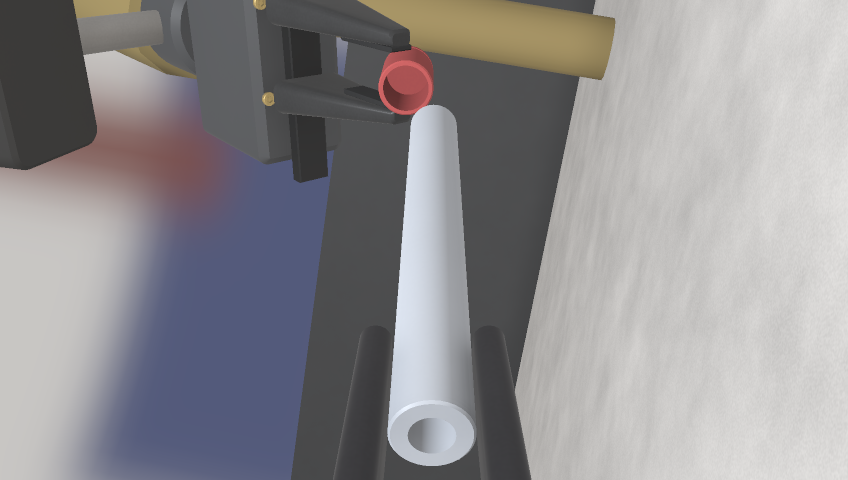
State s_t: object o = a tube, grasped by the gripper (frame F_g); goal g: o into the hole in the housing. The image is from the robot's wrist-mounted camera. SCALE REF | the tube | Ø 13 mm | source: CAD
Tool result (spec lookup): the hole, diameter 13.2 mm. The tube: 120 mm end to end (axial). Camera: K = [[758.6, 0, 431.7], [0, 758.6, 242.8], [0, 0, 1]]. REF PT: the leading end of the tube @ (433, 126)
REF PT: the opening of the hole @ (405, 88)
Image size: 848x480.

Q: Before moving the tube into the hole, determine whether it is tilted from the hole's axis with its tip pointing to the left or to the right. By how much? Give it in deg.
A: 0°
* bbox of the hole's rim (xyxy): [383, 65, 428, 110]
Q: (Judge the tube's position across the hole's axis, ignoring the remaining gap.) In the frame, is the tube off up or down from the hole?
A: down
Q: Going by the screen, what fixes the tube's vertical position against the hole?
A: Bring it higher
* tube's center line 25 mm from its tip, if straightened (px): (433, 154)
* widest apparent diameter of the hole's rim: 46 px
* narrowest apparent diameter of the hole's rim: 45 px
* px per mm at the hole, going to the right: 3.5
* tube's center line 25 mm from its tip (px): (433, 163)
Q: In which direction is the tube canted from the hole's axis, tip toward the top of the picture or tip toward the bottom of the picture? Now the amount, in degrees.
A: 6° up
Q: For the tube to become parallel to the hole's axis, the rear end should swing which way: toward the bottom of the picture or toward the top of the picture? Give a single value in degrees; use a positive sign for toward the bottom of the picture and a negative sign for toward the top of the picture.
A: -6
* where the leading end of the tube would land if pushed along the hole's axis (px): (433, 116)
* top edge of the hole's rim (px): (405, 65)
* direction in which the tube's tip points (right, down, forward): [0.00, -0.50, 0.86]
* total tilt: 6°
